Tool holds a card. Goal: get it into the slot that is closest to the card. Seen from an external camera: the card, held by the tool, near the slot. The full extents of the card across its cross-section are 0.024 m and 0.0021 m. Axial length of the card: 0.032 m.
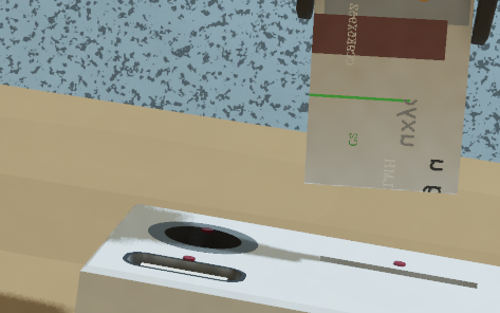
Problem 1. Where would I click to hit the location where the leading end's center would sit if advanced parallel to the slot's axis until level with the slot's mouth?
(366, 266)

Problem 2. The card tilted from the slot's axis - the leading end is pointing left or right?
right

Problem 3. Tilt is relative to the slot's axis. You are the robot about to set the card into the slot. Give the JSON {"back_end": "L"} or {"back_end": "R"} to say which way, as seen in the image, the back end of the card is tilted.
{"back_end": "L"}

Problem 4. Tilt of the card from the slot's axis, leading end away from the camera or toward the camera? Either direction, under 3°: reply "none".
away

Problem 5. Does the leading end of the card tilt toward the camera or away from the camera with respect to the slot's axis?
away

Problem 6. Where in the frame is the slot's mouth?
(397, 271)

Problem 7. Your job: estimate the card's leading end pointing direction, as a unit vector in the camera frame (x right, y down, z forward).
[0.01, 0.92, 0.40]

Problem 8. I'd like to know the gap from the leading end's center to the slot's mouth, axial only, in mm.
13 mm

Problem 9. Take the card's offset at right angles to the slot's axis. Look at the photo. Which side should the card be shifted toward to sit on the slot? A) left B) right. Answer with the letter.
B

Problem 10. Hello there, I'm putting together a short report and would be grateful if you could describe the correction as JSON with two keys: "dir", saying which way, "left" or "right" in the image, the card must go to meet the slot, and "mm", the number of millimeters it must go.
{"dir": "right", "mm": 5}

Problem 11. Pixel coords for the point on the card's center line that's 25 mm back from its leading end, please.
(391, 34)

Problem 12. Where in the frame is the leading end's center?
(380, 187)

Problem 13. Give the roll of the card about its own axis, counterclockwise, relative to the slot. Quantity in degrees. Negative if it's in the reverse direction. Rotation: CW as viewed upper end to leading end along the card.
1
